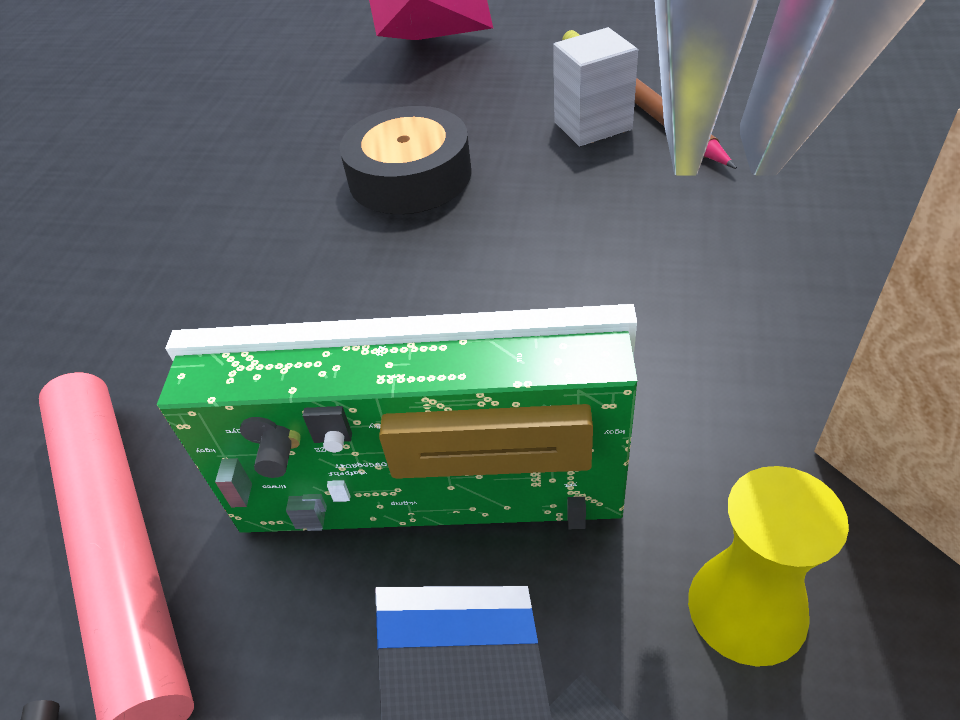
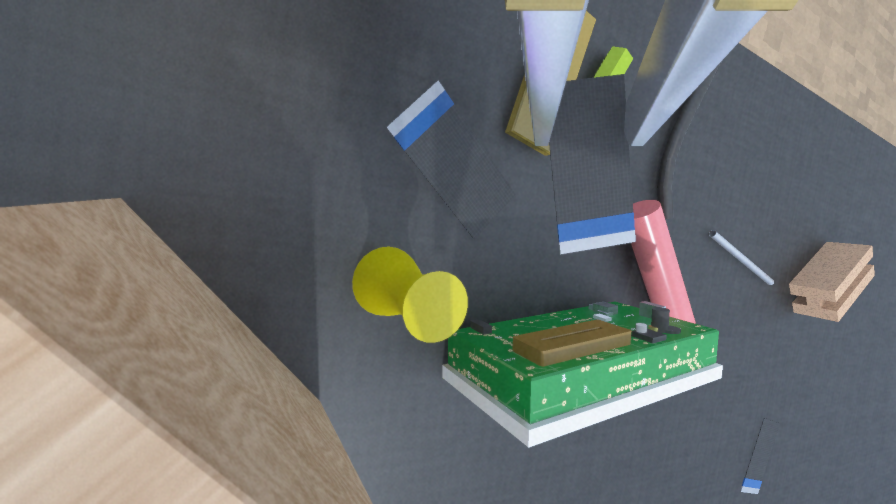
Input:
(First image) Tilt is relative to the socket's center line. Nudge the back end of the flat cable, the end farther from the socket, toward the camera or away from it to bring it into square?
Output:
Toward the camera

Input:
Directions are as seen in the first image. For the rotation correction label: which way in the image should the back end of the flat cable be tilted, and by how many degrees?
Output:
Left, 8°

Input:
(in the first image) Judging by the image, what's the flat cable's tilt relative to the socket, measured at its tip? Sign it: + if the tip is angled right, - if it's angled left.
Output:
-8°

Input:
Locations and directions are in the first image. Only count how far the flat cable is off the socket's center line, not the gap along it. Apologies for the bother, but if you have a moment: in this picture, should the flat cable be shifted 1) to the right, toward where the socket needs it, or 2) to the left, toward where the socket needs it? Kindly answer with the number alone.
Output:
1

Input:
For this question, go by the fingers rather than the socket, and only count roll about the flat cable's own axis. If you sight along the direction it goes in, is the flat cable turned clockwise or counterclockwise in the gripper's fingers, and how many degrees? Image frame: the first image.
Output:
Counterclockwise, 8 degrees

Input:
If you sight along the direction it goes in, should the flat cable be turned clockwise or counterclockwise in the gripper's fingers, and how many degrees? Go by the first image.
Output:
Clockwise, 8 degrees

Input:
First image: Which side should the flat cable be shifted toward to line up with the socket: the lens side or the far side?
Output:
the far side

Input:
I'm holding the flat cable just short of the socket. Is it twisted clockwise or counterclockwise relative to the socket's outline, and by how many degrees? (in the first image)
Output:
Clockwise, 21 degrees.

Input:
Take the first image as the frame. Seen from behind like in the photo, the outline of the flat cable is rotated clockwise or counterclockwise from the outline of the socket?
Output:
clockwise

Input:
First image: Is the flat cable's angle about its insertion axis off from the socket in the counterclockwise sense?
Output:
No.
